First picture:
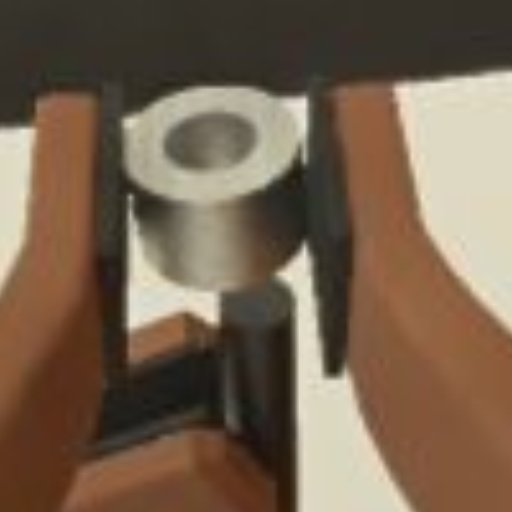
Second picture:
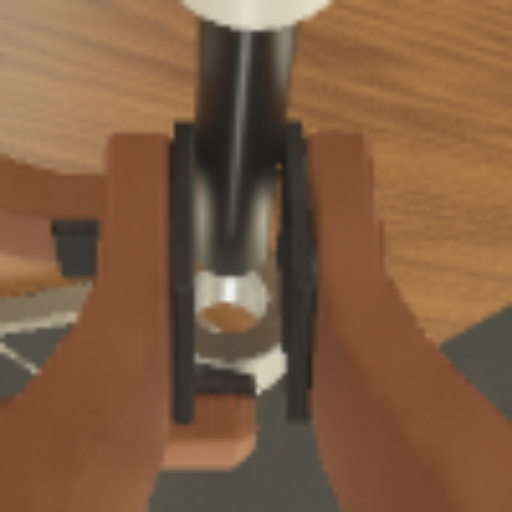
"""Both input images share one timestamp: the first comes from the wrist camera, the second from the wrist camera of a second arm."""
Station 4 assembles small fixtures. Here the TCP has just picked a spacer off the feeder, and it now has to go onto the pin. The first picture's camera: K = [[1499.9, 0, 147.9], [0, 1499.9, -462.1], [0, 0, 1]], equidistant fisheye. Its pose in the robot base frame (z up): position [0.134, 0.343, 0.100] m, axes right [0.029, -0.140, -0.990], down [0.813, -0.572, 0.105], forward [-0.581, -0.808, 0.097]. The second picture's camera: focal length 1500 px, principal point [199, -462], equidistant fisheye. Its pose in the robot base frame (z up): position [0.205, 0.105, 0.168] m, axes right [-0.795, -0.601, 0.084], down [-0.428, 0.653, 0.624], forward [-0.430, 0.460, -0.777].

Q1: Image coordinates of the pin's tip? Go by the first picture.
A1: [256, 300]
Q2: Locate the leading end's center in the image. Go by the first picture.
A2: [224, 233]
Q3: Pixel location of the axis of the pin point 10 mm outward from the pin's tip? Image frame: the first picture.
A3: [252, 222]
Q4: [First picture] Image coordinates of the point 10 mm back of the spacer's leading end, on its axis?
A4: [211, 148]
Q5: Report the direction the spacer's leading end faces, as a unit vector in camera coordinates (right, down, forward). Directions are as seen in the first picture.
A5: [0.13, 0.94, 0.30]
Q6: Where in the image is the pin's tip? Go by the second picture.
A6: [230, 244]
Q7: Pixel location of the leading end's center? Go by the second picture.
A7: [227, 298]
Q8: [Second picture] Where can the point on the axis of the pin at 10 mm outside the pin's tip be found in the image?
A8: [227, 278]
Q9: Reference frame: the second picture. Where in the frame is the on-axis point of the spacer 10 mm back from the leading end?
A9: [225, 333]
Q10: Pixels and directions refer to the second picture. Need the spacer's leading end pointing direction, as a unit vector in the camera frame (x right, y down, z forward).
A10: [0.01, -0.78, -0.63]
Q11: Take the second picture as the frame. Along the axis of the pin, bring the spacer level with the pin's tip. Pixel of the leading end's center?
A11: [230, 268]
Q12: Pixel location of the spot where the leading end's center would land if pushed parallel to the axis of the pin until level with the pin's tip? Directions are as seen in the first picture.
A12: [228, 302]
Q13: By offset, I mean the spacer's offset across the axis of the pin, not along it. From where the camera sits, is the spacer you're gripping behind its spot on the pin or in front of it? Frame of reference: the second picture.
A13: In front
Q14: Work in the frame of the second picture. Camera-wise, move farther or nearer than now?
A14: Farther
